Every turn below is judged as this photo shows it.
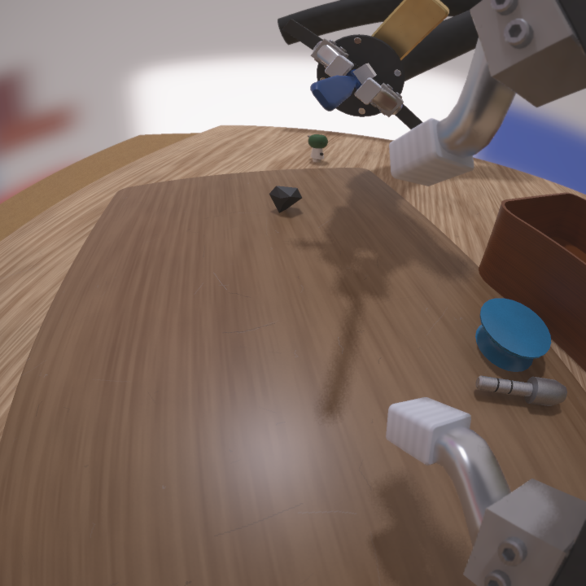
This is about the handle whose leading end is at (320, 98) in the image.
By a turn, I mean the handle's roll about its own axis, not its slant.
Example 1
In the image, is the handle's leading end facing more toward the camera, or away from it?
toward
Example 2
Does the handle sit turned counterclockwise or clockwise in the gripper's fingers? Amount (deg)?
16° clockwise
